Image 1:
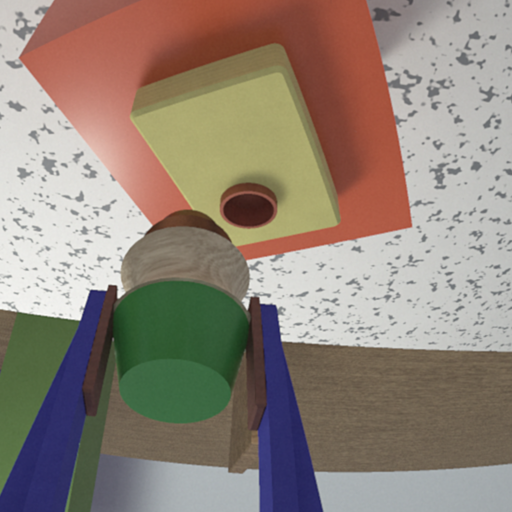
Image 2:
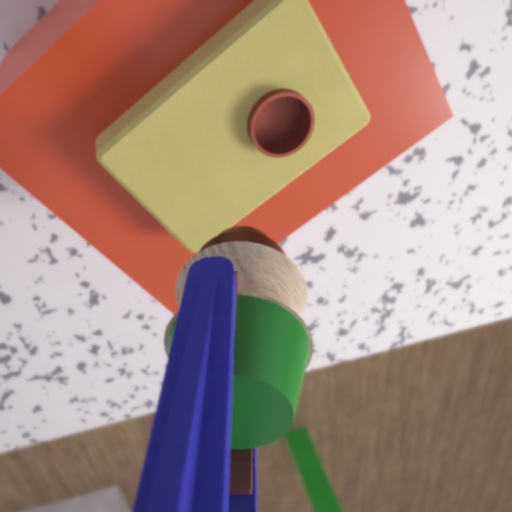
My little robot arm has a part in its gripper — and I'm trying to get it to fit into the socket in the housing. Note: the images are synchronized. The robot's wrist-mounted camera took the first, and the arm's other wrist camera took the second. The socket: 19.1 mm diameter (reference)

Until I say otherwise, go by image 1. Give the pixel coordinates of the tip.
(188, 234)

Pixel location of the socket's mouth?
(248, 210)

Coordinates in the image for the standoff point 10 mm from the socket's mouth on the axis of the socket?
(248, 232)

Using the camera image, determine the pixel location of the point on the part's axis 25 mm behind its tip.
(183, 293)

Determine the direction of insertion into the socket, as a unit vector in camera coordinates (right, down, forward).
[0.12, -0.79, 0.60]

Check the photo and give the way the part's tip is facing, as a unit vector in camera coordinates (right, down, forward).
[0.10, -0.59, 0.80]

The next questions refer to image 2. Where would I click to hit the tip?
(242, 251)

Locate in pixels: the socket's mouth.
(282, 126)

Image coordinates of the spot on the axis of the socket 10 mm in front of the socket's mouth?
(293, 137)

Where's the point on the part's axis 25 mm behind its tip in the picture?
(239, 309)

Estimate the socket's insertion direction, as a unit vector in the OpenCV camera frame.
[-0.19, -0.56, 0.81]

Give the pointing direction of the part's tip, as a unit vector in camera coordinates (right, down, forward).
[0.10, -0.59, 0.80]

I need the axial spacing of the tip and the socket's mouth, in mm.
32

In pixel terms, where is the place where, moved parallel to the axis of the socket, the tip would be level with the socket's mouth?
(218, 200)

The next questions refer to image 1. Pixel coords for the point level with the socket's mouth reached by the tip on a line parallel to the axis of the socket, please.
(196, 158)

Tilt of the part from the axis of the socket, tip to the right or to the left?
Left

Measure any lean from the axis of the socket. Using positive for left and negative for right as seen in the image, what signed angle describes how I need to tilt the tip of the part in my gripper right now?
-2°

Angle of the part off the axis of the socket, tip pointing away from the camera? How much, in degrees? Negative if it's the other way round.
16

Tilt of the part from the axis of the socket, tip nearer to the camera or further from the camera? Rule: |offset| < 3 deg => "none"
Further

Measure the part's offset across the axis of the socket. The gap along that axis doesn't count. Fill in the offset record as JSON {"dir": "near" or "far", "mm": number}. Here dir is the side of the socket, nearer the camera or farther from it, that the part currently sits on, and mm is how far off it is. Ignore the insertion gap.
{"dir": "near", "mm": 26}

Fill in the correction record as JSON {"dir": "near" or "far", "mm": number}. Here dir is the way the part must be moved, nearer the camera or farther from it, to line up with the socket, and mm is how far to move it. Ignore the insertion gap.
{"dir": "far", "mm": 26}

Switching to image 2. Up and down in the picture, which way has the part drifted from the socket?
Down

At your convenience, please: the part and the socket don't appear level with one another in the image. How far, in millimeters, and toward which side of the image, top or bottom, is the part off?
Toward the bottom, 25 mm
